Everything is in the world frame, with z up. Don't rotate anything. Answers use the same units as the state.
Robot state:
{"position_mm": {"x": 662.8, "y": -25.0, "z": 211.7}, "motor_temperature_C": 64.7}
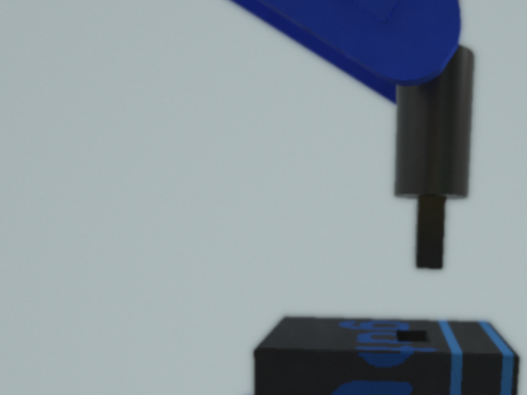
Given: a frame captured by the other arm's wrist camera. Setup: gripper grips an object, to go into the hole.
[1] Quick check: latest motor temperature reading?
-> 64.7 C
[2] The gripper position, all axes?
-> {"x": 662.8, "y": -25.0, "z": 211.7}
